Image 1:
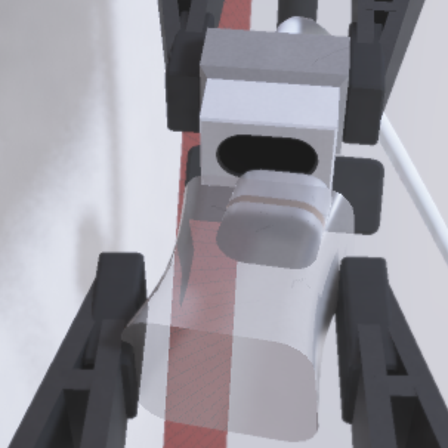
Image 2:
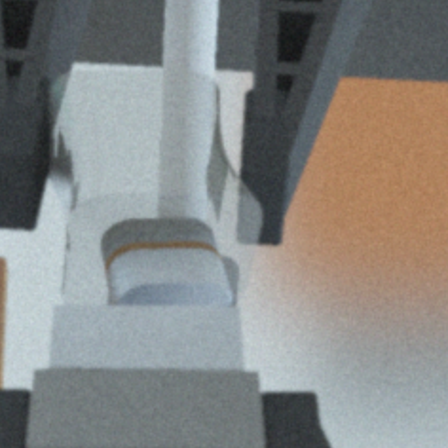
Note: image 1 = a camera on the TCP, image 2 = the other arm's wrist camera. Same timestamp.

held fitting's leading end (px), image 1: (284, 190)
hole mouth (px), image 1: (266, 158)
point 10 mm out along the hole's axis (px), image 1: (262, 199)
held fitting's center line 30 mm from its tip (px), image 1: (237, 332)
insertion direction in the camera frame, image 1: [0.10, -0.68, 0.73]
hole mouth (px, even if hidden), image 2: (146, 346)
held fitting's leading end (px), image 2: (173, 305)
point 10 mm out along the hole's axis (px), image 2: (146, 292)
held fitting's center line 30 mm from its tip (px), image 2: (139, 167)
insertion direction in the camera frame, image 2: [-0.01, 0.66, -0.75]
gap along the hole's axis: 7.7 mm
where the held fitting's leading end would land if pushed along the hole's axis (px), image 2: (173, 348)
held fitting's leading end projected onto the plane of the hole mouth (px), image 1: (287, 159)

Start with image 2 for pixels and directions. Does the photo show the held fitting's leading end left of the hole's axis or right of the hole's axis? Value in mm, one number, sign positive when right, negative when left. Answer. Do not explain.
3.5

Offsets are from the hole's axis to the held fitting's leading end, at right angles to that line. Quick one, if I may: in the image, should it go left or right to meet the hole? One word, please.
left

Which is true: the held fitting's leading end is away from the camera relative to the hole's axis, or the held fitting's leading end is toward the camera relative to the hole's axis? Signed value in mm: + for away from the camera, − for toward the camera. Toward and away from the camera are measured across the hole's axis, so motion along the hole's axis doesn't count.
0.2

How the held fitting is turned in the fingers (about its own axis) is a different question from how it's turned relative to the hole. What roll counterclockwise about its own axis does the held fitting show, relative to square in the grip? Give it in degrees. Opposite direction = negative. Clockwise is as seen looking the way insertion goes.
6

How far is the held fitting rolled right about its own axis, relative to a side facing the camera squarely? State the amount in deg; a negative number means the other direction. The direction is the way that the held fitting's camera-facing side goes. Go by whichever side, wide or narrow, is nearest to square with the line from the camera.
17

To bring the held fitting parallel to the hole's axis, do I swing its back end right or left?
right

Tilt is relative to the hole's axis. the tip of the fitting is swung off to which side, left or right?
right

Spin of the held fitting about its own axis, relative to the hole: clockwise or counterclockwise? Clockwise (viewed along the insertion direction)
counterclockwise

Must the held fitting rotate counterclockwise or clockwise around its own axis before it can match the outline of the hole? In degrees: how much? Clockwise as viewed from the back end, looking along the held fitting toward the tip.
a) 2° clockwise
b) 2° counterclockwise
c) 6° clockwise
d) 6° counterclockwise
c
